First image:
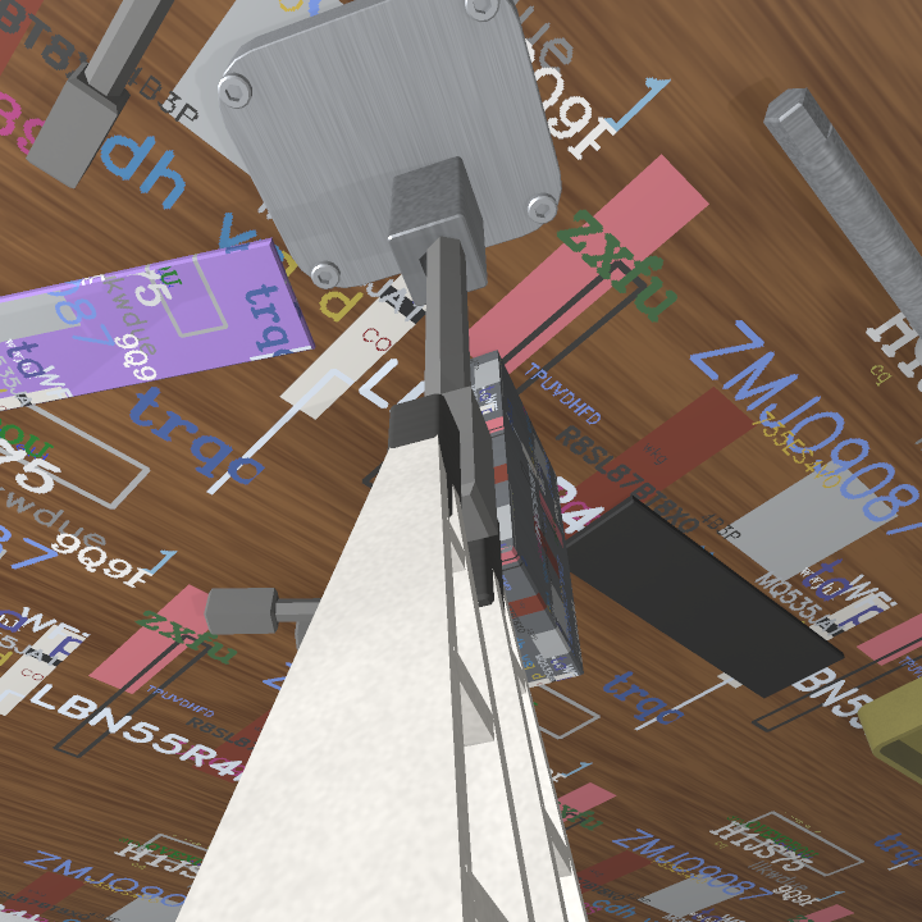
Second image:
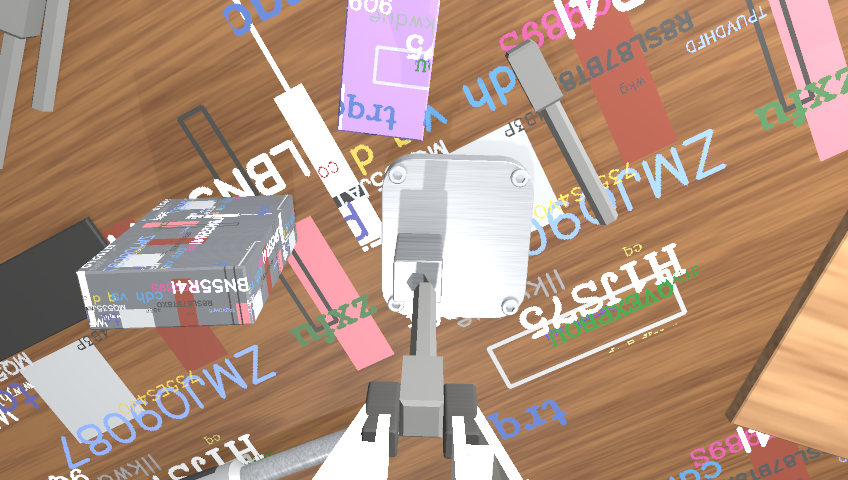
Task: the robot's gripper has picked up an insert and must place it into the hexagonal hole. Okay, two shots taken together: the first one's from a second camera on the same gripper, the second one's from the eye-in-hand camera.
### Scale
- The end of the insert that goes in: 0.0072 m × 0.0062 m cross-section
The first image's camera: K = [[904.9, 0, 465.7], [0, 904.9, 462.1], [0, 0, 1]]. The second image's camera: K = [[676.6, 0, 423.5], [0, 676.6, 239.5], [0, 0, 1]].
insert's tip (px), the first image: [446, 252]
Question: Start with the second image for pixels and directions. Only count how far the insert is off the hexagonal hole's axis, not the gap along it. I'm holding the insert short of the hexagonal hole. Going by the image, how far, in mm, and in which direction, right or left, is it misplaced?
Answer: 2.4 mm, right
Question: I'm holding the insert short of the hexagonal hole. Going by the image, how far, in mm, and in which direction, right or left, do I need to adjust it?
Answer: 2.4 mm, left
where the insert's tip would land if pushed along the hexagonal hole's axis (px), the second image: [424, 289]
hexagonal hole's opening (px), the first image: [438, 263]
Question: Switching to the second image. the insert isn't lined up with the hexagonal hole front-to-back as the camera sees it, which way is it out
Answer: back, away from the camera
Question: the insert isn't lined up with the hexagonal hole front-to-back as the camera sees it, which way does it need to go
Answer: forward, toward the camera
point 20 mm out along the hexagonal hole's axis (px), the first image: [438, 322]
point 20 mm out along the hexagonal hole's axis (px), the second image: [416, 310]
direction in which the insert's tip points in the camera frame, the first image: [-0.02, -0.67, 0.74]
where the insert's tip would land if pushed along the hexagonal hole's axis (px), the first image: [446, 248]
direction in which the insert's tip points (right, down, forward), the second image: [0.01, -0.36, 0.93]
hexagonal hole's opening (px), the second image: [417, 282]
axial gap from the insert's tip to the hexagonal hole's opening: 1.6 mm
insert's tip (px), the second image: [424, 291]
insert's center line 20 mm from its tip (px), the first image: [447, 312]
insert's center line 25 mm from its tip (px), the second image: [423, 328]
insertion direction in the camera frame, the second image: [0.01, -0.36, 0.93]
